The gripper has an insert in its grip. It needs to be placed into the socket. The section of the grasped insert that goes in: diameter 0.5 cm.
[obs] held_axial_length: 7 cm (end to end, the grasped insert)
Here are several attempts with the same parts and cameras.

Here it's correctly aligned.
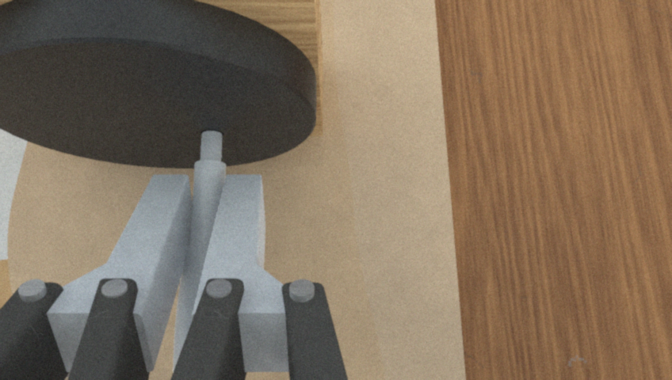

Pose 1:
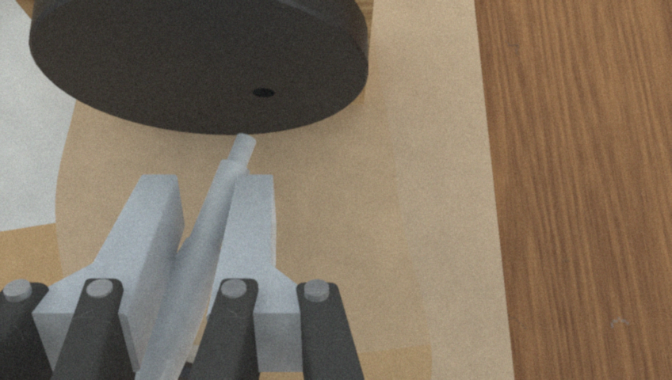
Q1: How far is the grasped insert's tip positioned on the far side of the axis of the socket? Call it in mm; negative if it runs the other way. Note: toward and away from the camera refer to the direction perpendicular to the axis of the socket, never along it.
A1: 0.8
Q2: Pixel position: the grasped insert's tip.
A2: (247, 137)

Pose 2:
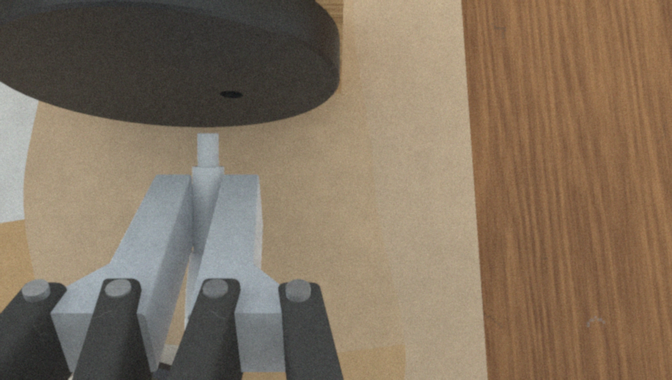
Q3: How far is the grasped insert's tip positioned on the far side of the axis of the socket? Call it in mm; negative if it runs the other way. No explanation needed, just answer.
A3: 1.2
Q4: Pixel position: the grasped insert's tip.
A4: (207, 133)

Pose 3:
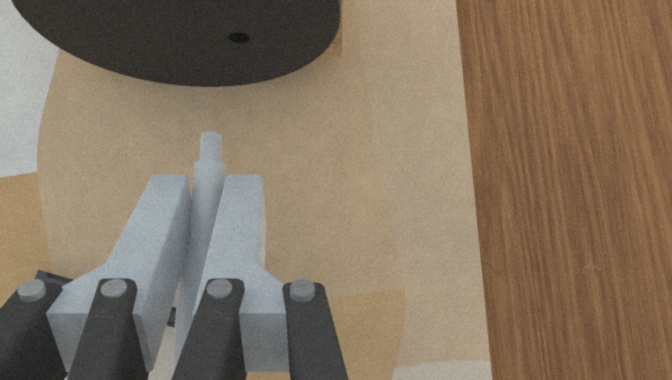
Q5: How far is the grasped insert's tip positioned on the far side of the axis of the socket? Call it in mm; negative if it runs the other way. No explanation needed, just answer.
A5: 2.6
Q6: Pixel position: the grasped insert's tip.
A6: (211, 134)
